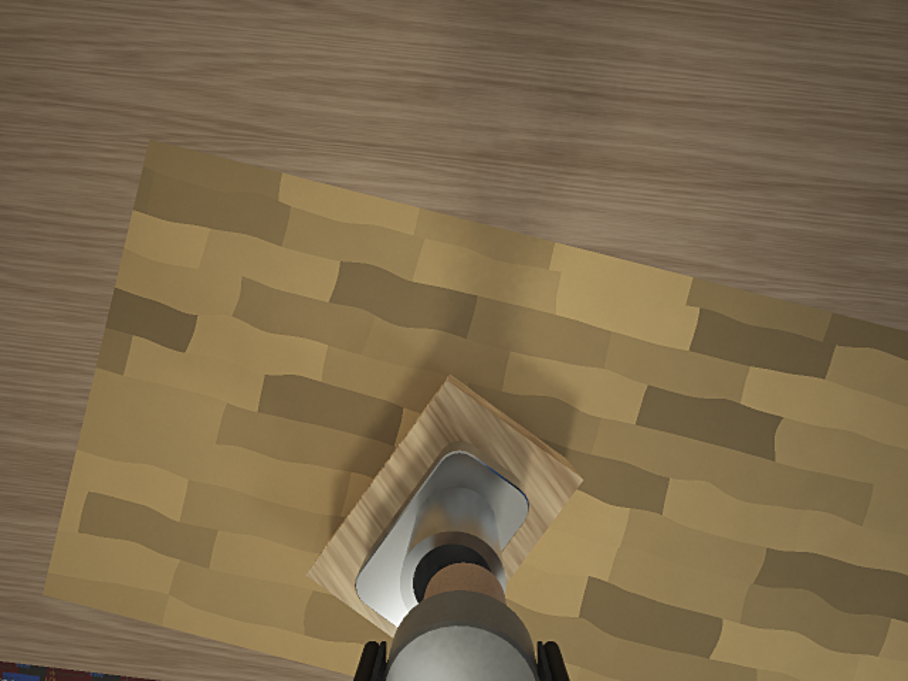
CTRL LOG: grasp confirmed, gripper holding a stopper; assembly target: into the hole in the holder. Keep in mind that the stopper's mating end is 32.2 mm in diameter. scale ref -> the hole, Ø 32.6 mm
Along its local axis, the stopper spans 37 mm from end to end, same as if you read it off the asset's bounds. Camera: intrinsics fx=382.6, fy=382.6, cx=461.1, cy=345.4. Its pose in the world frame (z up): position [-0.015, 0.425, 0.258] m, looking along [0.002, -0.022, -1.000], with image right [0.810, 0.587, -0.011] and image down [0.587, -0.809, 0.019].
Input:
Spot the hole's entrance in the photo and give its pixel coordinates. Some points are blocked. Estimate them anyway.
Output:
(452, 583)
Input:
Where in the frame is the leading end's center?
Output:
(464, 601)
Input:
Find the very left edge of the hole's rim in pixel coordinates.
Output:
(412, 582)
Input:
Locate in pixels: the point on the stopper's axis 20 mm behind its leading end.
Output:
(463, 647)
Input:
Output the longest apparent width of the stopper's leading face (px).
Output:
81
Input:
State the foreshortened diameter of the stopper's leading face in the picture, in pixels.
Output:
77
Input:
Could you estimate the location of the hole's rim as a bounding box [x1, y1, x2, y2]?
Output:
[412, 544, 493, 623]
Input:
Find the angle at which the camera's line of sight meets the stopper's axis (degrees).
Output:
37
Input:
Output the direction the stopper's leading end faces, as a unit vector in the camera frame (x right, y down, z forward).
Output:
[0.04, -0.06, 1.00]
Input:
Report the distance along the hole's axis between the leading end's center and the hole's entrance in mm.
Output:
10.9 mm
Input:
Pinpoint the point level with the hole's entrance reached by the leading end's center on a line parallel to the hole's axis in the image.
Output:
(464, 583)
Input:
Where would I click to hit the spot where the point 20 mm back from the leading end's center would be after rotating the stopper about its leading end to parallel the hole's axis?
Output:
(464, 644)
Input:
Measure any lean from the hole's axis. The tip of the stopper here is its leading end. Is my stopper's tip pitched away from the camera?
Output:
No.
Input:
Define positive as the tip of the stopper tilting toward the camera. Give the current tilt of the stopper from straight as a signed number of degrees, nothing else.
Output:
3
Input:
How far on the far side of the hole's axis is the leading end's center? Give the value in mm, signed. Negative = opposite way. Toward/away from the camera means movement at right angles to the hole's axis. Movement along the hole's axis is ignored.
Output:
-0.4
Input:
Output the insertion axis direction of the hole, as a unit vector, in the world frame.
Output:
[0.00, 0.00, -1.00]
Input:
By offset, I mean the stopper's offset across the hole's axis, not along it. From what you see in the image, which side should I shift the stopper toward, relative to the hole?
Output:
The left
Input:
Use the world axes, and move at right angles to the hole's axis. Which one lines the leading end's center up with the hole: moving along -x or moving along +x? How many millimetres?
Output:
3.8 mm -x
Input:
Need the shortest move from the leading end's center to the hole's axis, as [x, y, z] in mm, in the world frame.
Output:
[-3.8, -3.1, 0.0]
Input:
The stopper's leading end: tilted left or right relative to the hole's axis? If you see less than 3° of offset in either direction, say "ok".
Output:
ok
